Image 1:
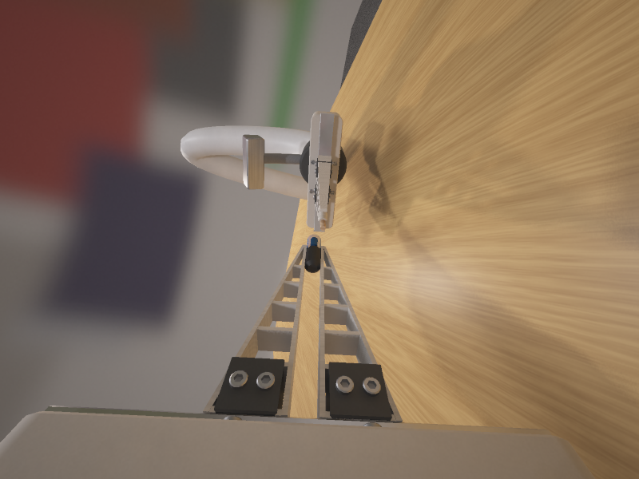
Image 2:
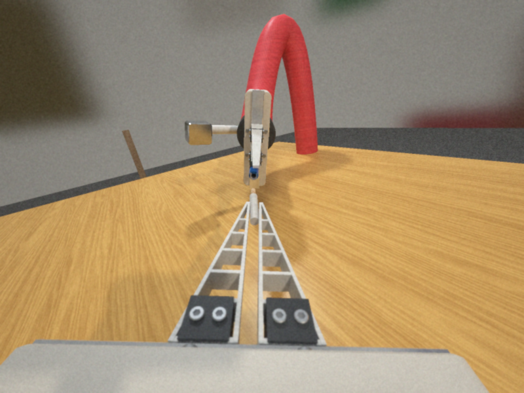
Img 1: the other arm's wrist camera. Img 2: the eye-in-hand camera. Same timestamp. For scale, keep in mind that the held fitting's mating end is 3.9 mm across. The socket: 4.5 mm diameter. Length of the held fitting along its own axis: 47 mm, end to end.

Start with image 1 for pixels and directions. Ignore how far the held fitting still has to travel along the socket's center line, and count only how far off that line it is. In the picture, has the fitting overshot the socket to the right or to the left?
It has overshot to the right.
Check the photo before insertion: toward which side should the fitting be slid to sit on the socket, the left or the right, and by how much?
The left, 5.7 mm
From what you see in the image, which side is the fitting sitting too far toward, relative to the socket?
The right
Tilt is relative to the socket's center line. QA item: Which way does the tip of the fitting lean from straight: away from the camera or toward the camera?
The tip leans 2° toward the camera.
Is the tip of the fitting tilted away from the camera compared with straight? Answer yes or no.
no
